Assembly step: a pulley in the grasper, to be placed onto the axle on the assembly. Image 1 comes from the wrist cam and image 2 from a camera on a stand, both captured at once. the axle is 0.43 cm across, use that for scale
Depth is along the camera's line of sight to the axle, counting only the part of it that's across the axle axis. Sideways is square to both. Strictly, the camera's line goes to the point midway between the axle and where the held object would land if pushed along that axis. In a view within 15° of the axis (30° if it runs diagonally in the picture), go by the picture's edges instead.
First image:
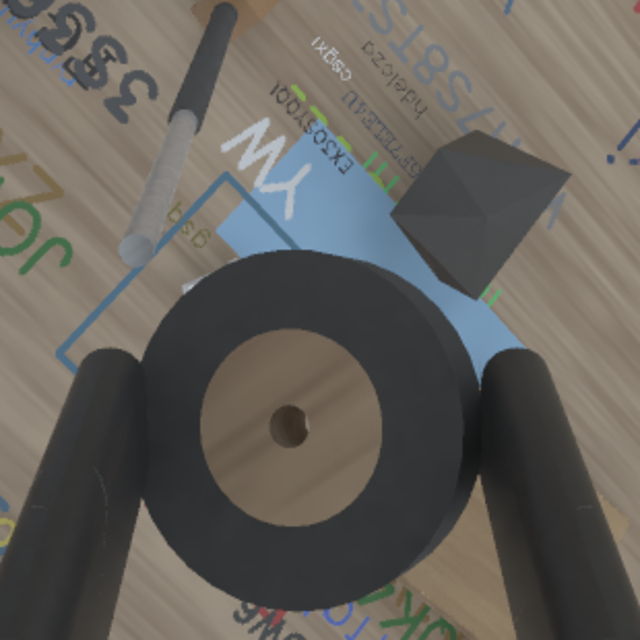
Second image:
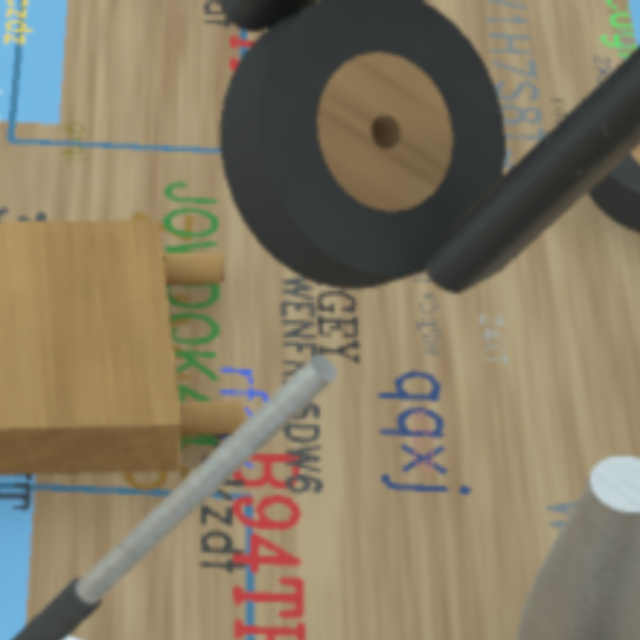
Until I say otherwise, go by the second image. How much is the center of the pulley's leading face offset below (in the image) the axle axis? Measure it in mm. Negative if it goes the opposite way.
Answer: -19.0
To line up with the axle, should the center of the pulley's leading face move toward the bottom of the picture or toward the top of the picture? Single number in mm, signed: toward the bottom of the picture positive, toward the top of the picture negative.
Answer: +19.0
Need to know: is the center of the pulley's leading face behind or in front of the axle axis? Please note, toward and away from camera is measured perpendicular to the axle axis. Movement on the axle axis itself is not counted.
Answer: Behind
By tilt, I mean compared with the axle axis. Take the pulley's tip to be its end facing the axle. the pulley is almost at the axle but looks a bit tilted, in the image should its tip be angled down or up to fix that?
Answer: its tip should be angled down.
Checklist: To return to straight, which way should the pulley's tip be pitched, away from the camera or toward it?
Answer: The tip should be pitched 27° toward the camera.
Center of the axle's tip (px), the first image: (136, 250)
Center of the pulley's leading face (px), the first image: (323, 420)
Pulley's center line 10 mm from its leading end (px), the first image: (294, 425)
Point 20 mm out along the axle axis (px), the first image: (111, 316)
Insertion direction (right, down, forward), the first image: [0.00, -0.27, 0.96]
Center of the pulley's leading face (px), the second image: (340, 151)
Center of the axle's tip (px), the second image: (324, 367)
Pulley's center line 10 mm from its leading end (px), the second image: (379, 134)
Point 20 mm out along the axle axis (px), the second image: (418, 278)
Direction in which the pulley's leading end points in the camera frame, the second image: [-0.43, 0.00, 0.90]
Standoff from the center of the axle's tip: 12.5 mm
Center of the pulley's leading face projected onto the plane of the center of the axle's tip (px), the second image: (286, 207)
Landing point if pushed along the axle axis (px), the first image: (323, 372)
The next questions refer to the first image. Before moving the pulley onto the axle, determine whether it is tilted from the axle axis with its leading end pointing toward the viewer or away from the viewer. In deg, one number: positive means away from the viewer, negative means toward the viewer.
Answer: +21
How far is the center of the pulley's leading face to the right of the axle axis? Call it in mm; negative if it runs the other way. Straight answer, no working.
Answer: +24.8
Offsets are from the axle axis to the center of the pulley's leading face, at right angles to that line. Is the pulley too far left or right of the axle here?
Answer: right
